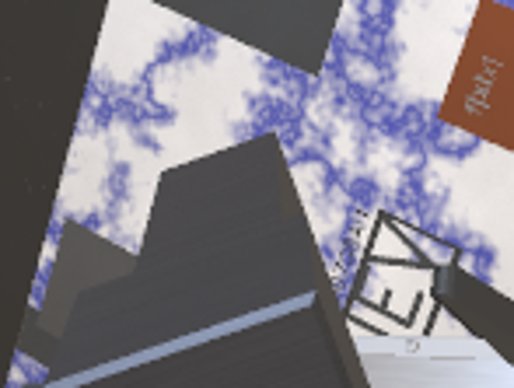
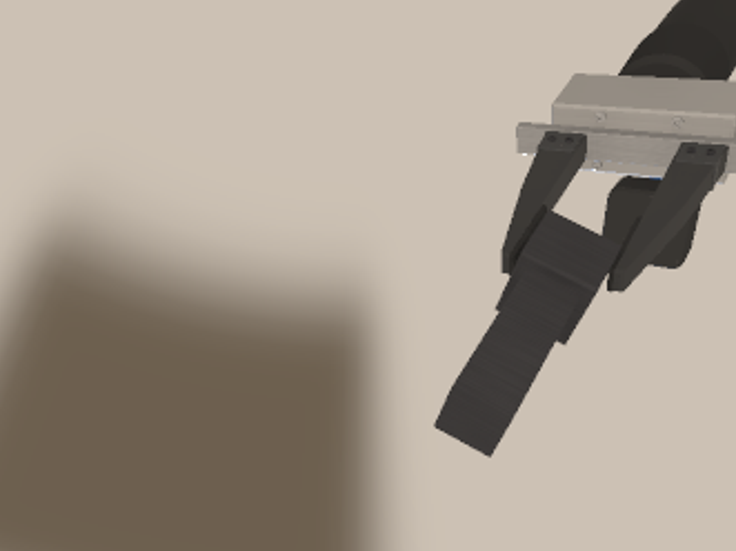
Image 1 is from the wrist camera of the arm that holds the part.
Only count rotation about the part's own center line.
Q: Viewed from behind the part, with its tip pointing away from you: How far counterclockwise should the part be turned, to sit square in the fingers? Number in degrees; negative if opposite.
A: -21.9
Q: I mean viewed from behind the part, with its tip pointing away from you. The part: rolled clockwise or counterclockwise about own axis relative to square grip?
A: counterclockwise
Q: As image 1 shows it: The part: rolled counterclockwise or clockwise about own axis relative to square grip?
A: counterclockwise
